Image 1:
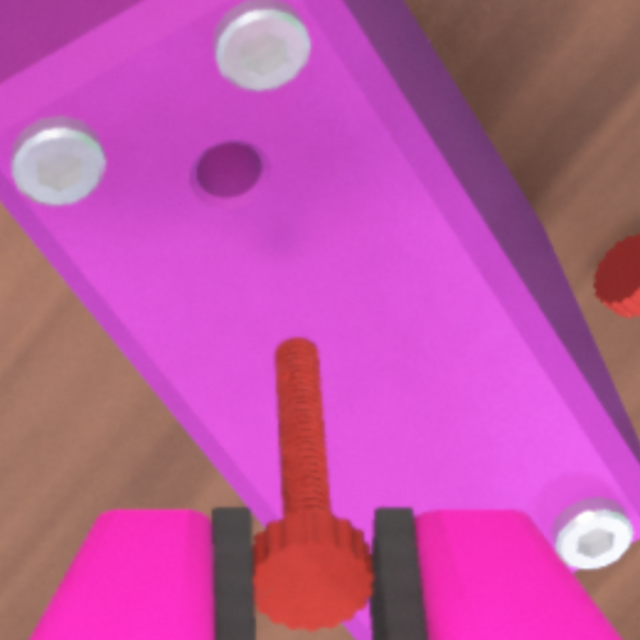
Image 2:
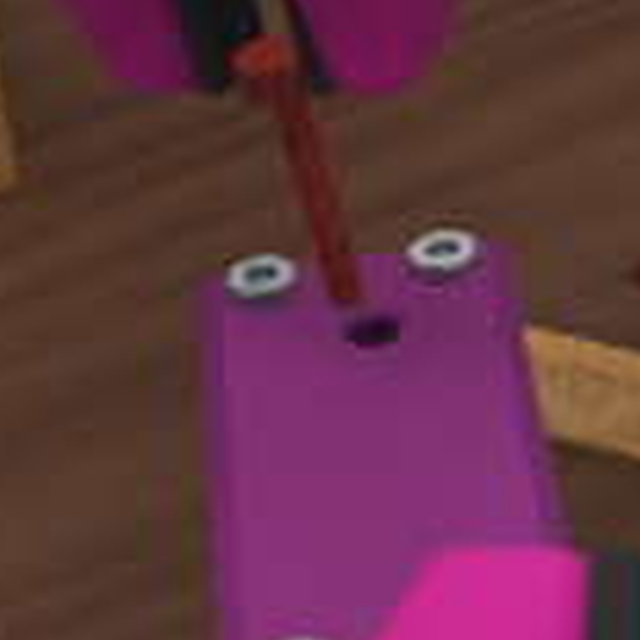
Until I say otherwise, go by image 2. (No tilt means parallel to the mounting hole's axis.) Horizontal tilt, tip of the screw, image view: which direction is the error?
Right
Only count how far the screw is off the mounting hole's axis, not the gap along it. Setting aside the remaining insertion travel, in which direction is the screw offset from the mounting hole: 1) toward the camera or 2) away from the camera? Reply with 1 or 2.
1
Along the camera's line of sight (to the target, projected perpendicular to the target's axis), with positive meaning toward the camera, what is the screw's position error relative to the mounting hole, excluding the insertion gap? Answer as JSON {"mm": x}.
{"mm": 9}
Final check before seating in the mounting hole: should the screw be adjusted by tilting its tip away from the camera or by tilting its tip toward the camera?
It should be adjusted by tilting its tip 4.0° away from the camera.
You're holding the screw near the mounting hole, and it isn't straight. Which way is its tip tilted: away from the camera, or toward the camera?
toward
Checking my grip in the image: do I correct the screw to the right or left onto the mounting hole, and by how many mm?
Right, 2 mm
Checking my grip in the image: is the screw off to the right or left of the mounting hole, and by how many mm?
Left, 2 mm
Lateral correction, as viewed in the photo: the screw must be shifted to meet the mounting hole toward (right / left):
Right
